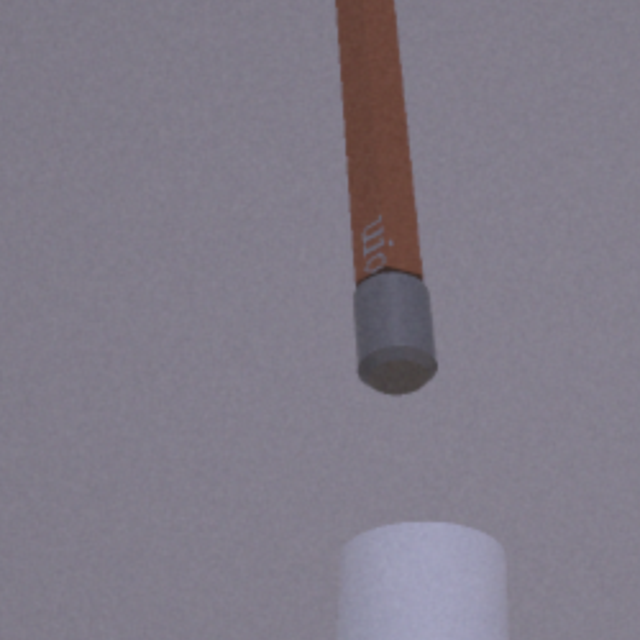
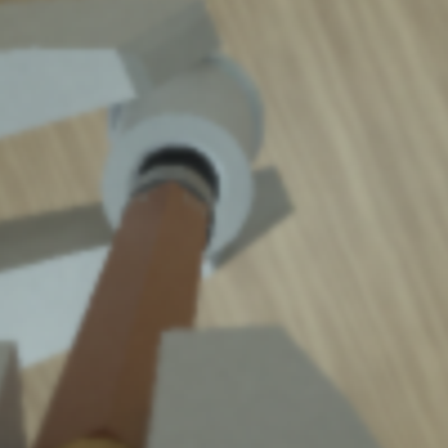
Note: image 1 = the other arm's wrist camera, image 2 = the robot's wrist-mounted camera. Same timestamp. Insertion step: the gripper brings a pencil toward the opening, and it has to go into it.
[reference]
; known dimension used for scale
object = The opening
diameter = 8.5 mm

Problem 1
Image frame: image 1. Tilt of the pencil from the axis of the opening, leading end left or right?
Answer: right
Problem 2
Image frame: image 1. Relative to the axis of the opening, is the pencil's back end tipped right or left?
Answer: left
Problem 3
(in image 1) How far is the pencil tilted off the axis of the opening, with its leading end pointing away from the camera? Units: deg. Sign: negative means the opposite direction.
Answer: -2
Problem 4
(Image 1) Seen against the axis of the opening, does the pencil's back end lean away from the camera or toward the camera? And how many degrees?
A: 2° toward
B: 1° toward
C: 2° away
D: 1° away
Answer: C
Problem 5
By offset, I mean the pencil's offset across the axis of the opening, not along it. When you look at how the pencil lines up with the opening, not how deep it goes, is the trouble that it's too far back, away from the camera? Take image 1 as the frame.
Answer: Yes
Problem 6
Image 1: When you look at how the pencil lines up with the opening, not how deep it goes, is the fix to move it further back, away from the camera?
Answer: No
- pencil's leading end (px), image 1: (398, 377)
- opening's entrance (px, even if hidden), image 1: (423, 559)
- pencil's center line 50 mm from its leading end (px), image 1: (368, 35)
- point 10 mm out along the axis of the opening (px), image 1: (423, 463)
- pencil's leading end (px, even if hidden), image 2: (171, 207)
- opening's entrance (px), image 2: (177, 188)
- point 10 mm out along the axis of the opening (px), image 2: (173, 211)
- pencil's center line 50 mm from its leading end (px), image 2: (145, 311)
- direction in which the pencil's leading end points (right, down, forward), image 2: [-0.01, -0.01, 1.00]
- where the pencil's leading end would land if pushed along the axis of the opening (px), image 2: (178, 159)
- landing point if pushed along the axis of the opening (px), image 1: (396, 566)
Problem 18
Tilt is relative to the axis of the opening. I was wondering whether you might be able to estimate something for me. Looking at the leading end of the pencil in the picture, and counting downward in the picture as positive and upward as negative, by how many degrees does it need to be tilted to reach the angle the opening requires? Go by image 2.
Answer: -5°
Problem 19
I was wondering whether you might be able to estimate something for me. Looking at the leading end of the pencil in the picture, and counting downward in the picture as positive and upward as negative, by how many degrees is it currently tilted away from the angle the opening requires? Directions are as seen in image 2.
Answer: +5°
